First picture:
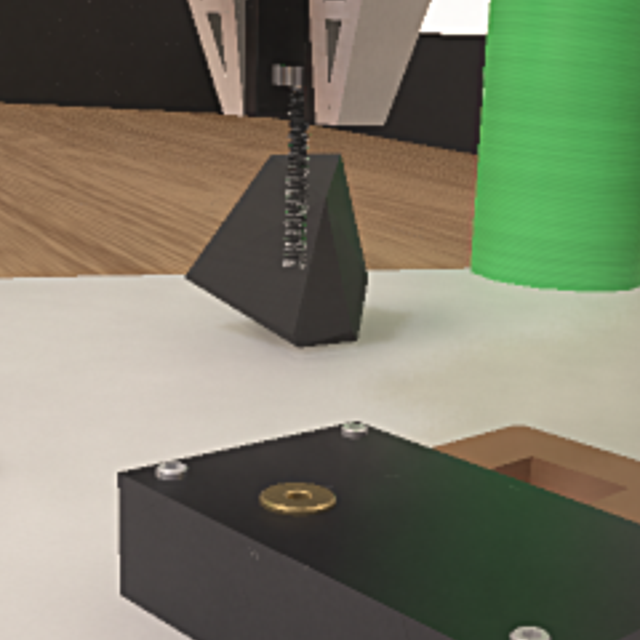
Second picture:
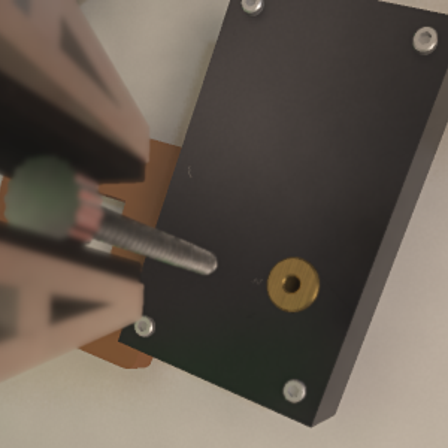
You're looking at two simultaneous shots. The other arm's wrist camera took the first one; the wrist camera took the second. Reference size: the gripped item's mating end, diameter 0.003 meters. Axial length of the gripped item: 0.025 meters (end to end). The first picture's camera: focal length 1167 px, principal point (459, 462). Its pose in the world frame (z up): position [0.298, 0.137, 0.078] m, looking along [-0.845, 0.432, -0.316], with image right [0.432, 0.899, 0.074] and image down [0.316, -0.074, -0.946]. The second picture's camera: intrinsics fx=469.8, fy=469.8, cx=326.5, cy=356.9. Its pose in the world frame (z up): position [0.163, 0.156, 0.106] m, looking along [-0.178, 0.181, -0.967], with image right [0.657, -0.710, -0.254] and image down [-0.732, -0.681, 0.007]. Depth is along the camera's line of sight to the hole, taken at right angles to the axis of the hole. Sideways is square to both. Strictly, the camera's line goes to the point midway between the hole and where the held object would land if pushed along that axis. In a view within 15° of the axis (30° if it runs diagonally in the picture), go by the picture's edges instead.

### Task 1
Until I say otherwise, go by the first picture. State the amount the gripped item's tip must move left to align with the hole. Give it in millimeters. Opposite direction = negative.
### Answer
-1.4
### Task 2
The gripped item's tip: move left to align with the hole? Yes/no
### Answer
no
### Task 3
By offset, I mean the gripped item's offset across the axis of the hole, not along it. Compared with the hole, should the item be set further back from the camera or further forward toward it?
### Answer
Further forward
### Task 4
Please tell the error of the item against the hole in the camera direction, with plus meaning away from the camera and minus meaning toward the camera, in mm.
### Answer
+1.3 mm
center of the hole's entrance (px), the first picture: (298, 494)
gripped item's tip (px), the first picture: (294, 266)
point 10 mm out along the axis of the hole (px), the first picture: (300, 426)
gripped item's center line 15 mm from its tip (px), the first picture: (298, 148)
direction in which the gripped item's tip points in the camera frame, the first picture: [-0.07, 0.95, 0.32]
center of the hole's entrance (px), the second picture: (291, 284)
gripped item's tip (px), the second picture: (206, 263)
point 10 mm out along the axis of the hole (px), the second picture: (272, 275)
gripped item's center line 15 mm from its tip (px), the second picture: (128, 234)
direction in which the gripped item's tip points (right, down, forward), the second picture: [0.25, -0.01, 0.97]
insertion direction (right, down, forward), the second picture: [0.25, -0.01, 0.97]
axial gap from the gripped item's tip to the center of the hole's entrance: 31.5 mm
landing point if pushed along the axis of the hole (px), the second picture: (289, 294)
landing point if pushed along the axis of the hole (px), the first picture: (288, 491)
